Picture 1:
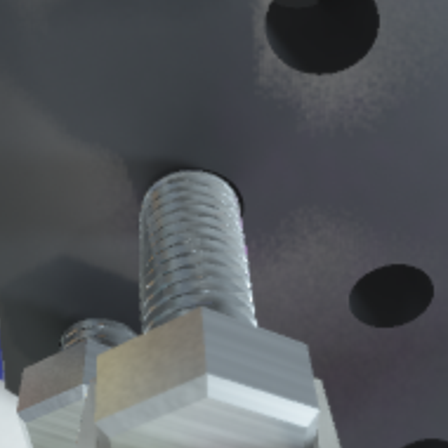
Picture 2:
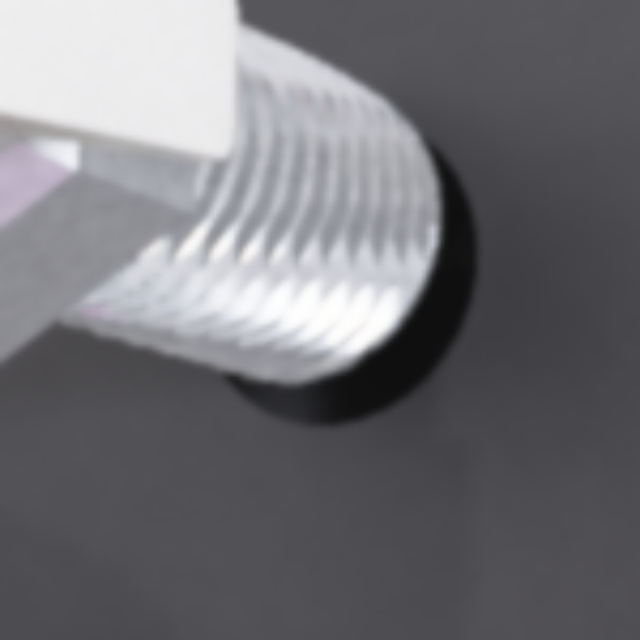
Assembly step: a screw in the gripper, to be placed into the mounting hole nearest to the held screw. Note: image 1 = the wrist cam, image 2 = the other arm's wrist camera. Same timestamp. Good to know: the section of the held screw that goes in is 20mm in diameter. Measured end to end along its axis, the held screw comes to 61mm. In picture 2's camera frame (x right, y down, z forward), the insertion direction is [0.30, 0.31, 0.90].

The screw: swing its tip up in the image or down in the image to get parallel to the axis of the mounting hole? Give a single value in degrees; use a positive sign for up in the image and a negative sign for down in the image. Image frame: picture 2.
1

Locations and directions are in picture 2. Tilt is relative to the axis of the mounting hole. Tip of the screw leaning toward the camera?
No

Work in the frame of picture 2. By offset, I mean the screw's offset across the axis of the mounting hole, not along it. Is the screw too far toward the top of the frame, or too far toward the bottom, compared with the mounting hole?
Too far toward the top

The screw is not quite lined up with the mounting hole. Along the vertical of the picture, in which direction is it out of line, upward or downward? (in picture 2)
Upward

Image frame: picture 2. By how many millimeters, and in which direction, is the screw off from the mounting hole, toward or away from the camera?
2 mm away from the camera

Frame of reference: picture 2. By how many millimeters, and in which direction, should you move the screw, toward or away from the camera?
2 mm toward the camera
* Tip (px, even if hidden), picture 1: (189, 208)
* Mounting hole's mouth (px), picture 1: (194, 209)
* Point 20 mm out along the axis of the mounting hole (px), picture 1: (195, 274)
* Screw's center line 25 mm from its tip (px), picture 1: (196, 294)
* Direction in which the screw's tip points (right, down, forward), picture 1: [-0.04, -0.75, 0.66]
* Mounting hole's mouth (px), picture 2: (335, 268)
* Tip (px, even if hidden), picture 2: (304, 228)
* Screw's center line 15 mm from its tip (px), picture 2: (198, 186)
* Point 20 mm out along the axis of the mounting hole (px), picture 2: (184, 215)
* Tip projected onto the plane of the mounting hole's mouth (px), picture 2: (322, 235)
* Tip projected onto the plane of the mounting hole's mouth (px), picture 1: (189, 200)
